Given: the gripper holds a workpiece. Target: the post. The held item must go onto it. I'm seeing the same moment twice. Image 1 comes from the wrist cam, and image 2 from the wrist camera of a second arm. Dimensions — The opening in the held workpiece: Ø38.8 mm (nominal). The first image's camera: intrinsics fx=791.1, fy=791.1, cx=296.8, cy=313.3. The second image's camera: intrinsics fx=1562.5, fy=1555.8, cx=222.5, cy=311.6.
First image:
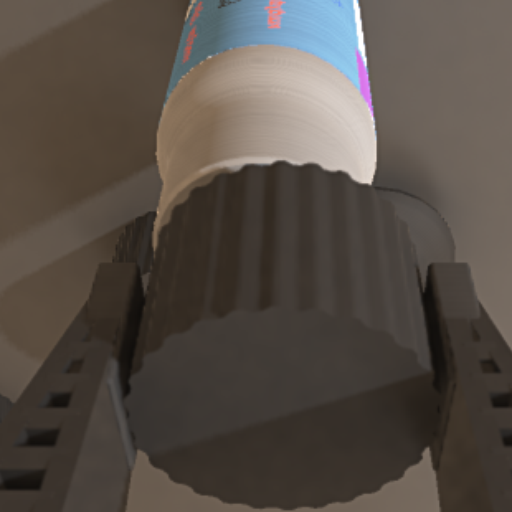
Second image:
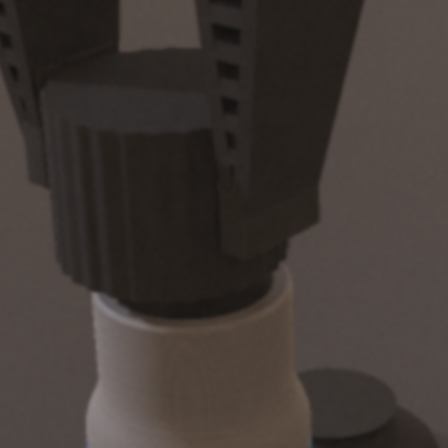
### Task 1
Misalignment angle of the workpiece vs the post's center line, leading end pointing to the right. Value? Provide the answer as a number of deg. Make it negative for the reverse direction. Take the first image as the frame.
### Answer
0
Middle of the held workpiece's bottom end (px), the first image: (285,272)
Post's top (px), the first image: (261,252)
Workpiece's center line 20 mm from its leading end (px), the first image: (284,360)
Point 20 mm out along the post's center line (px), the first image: (256,335)
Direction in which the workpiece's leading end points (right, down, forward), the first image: [0.00, -0.69, 0.73]
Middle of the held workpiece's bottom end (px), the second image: (172,248)
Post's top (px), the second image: (191,280)
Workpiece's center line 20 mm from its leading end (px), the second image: (167,148)
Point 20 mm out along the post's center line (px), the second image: (186,182)
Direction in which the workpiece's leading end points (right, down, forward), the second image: [0.03, 0.88, 0.48]
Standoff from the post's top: 5.5 mm
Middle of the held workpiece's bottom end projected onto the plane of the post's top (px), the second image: (174,274)
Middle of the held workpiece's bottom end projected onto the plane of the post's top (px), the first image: (286,251)
